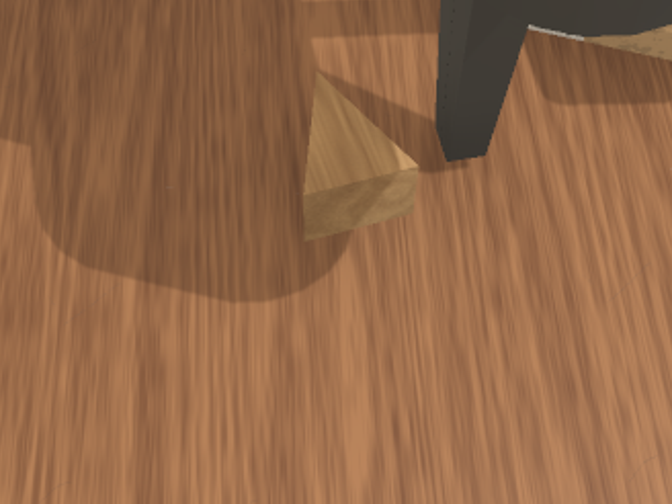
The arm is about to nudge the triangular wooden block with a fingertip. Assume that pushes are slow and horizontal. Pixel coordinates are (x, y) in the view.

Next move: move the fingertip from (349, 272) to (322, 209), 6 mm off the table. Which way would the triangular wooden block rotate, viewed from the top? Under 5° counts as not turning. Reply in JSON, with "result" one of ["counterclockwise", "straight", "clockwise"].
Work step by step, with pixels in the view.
In the view, it goes mostly up.
The center of mass is at (345, 167). Projected to the push's height, it's at (344, 179).
The push's line passes left of the center of mass.
Pushing up, left of the center of mass, turns it clockwise.
Answer: {"result": "clockwise"}
